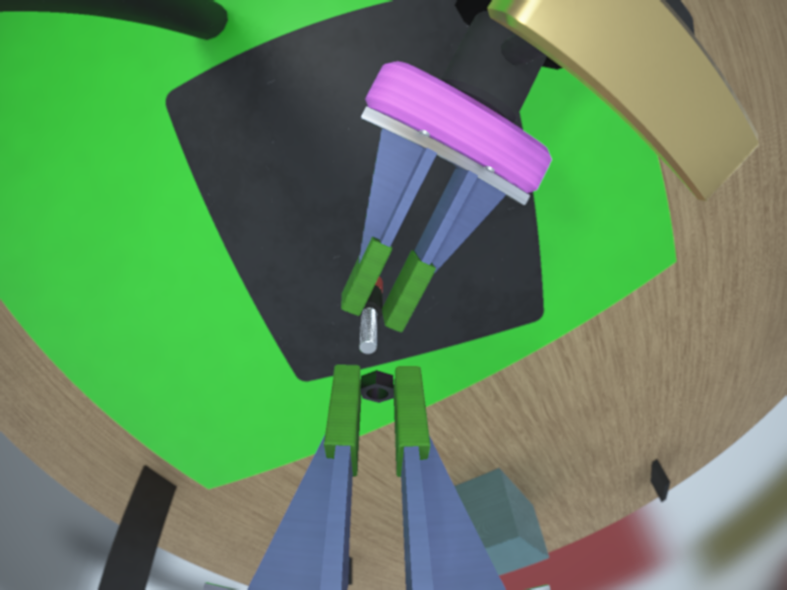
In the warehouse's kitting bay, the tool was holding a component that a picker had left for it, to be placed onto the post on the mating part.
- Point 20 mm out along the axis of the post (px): (366, 379)
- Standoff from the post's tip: 22.7 mm
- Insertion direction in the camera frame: [-0.02, -0.54, 0.84]
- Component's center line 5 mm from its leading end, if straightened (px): (377, 388)
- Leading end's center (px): (378, 379)
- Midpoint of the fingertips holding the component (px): (377, 384)
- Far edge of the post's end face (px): (367, 353)
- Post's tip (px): (367, 347)
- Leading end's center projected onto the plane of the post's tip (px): (378, 343)
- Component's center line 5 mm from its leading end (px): (377, 390)
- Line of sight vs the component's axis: 56°

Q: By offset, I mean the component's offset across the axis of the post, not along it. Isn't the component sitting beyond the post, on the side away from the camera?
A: No

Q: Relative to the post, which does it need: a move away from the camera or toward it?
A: away
